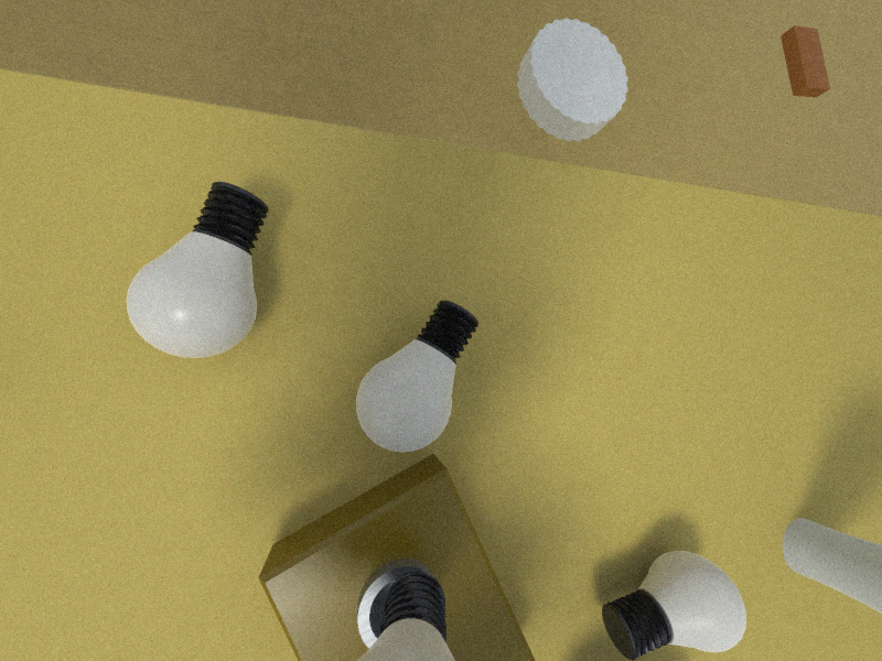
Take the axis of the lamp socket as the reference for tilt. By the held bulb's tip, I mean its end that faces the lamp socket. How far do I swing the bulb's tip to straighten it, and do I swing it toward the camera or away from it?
1.8°, away from the camera
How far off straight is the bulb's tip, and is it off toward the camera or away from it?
1.8°, toward the camera
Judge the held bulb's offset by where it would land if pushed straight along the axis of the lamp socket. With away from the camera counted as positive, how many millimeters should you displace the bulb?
4.5 mm
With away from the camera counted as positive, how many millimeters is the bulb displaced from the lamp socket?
-4.5 mm
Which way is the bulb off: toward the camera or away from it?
Toward the camera, 4.5 mm.
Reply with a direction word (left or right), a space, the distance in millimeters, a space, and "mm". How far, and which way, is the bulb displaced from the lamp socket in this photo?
right 4.8 mm
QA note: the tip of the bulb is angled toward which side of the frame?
Right
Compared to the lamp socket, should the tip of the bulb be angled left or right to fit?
Left.
